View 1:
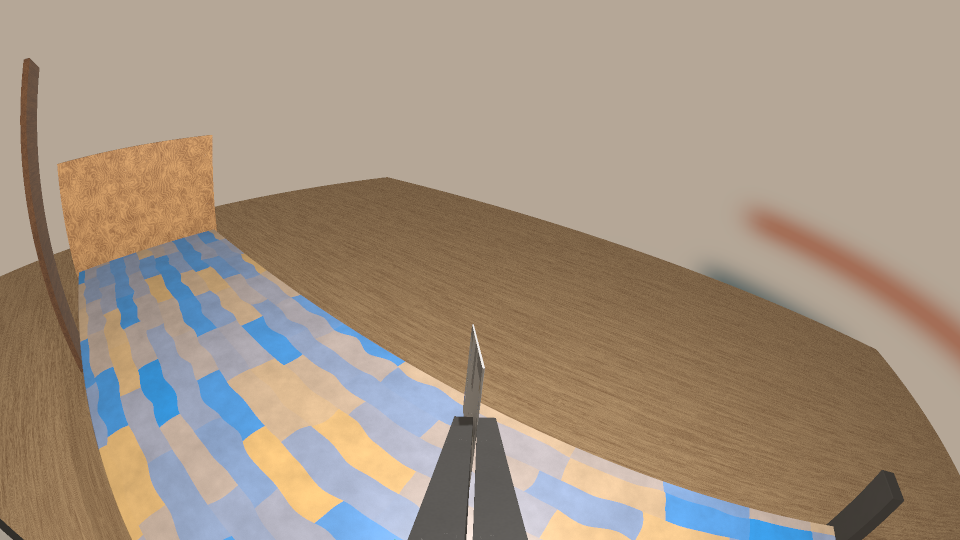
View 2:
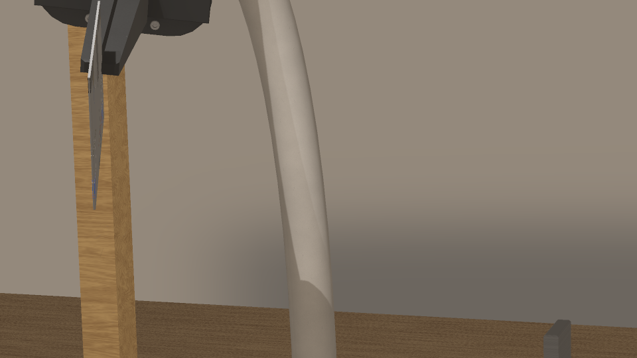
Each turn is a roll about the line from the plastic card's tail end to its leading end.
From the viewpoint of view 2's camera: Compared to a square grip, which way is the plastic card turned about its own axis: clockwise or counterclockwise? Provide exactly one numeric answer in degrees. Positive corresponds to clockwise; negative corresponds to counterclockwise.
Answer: -4
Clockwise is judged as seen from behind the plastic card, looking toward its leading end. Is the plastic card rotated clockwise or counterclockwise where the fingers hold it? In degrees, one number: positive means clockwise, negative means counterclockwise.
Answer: 4
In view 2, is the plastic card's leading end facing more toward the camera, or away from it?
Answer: Toward
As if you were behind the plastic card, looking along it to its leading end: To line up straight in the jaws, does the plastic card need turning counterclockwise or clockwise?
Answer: Counterclockwise
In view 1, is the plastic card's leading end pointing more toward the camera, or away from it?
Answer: Away
